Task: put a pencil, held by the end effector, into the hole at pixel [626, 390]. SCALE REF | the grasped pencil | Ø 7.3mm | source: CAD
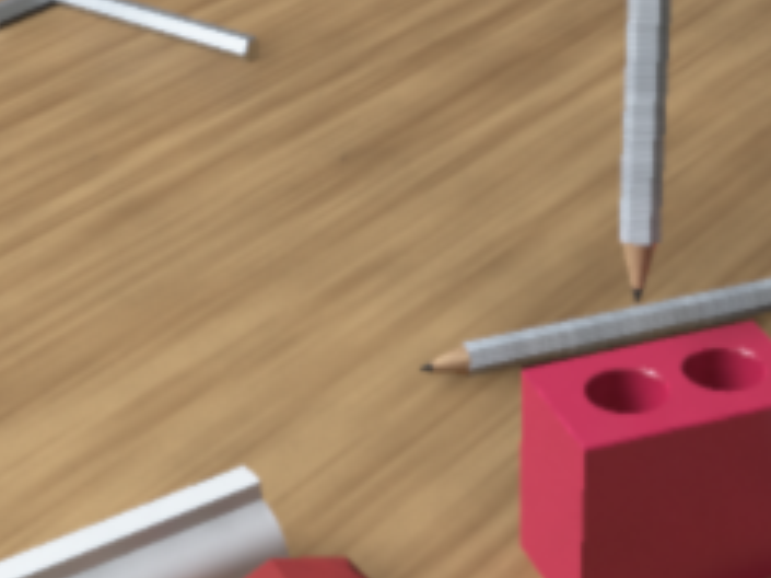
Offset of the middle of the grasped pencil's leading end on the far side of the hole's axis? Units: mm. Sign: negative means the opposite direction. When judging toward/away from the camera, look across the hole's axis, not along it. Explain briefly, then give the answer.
Leading end at (637, 302), hole at (626, 390)
Gap along the axis ≈ 8.2 mm
Pushed straight in, it lands at (635, 342)
Its miss has a component of 47.9 px farther from the camera
Scale that way ≈ 2.92 px/mm
Offset = 47.9 / 2.92 = 16.4 mm
Answer: 16.4

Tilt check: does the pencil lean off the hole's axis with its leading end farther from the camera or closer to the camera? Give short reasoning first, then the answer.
If it were straight, the pencil would be seen about 61° from end-on
It's seen about 82° from end-on
Its rear end leans 82 - 61 = 21° farther from the camera, so its leading end points closer to the camera
Answer: Closer
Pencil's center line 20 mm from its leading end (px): (642, 187)
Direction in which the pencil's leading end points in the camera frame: [-0.02, 0.94, 0.35]
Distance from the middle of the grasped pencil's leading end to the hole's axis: 16.4 mm
